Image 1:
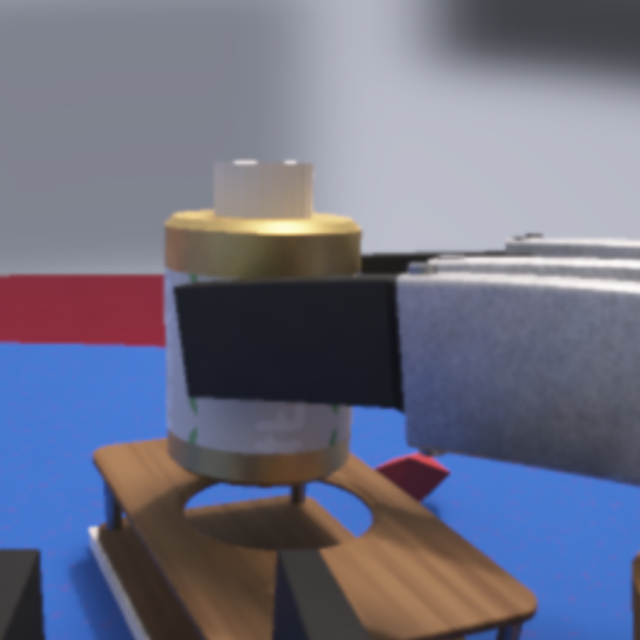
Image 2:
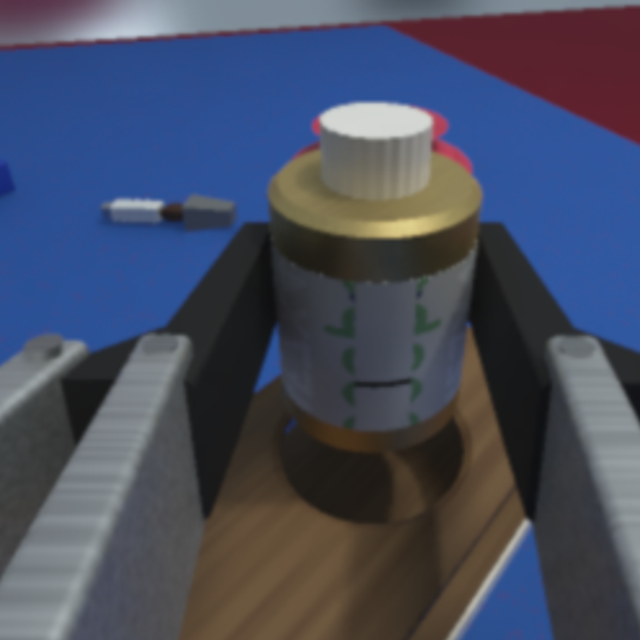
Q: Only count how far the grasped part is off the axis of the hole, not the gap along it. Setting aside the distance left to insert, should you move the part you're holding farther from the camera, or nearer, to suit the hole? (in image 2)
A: Nearer
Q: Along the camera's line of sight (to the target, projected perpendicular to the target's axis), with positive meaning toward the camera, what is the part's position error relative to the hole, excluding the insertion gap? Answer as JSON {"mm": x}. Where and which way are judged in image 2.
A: {"mm": -5.9}
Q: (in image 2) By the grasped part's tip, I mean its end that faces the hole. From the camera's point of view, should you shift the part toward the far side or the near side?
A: The near side
